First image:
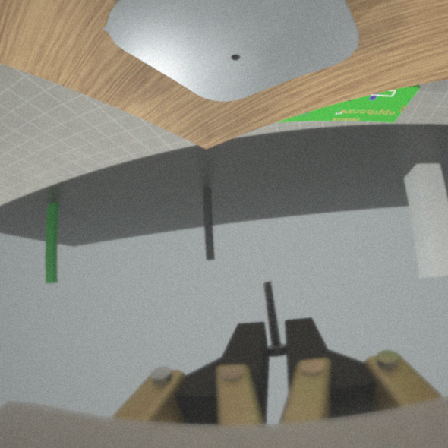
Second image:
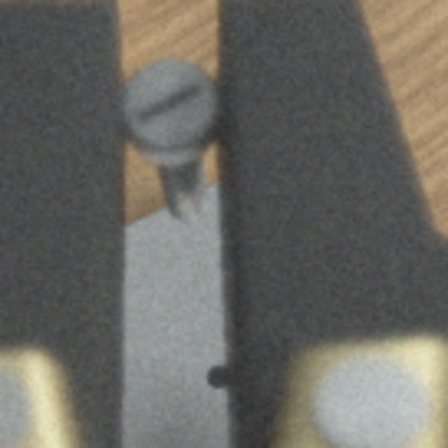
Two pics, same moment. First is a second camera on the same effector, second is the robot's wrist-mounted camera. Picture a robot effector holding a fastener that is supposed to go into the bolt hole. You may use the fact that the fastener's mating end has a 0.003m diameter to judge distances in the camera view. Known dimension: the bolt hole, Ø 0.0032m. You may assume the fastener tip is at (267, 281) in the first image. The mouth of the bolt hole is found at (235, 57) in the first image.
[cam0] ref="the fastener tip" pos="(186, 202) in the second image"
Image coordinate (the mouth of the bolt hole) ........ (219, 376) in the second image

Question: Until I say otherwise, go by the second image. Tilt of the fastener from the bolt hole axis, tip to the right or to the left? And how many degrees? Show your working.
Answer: Tip at (186, 202)
20 mm back along its center line: (169, 107)
If it were straight, that would be at (189, 111)
The difference has a component of 19.0 px to the left
At about 17.97 px/mm, that's 19.0 / 17.97 = 1.1 mm
Its rear end leans asin(1.1 / 20) = 3° that way, so its tip points to the right
So: 3 degrees right
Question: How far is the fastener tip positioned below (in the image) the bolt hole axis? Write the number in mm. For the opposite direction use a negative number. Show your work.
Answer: Tip at (186, 202), bolt hole at (219, 376)
Gap along the axis ≈ 76.1 mm
Pushed straight in, it lands at (182, 355)
Its miss has a component of 22.2 px toward the top of the picture
Scale that way ≈ 7.67 px/mm
Offset = 22.2 / 7.67 = 2.9 mm
So: -2.9
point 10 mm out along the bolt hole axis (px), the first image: (236, 77)
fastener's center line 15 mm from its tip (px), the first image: (274, 335)
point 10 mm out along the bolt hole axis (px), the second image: (222, 366)
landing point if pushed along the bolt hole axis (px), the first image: (249, 61)
